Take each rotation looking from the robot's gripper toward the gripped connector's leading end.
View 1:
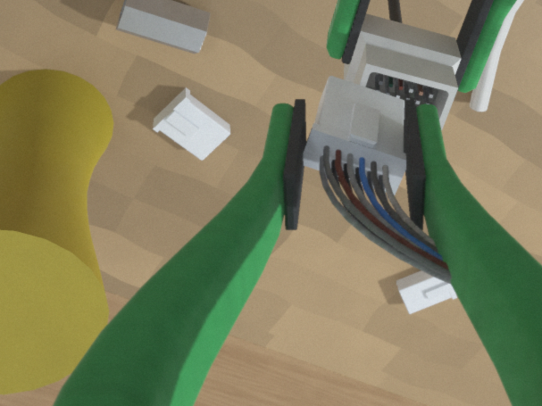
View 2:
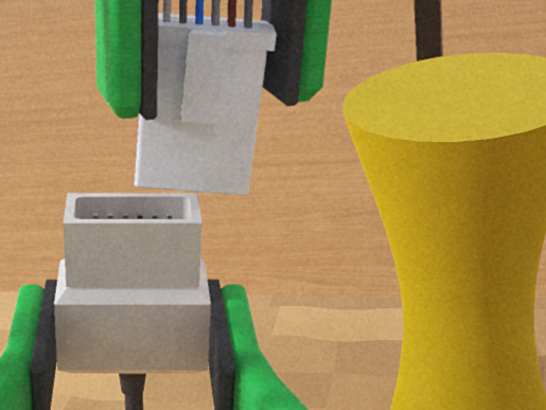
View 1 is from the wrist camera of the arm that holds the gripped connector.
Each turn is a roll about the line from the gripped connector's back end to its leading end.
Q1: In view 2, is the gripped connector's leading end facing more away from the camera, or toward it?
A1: Away
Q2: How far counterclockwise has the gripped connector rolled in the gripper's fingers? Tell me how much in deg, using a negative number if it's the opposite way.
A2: -19
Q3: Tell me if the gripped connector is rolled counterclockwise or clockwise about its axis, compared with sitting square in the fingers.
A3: Clockwise
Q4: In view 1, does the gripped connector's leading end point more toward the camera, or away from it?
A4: Away
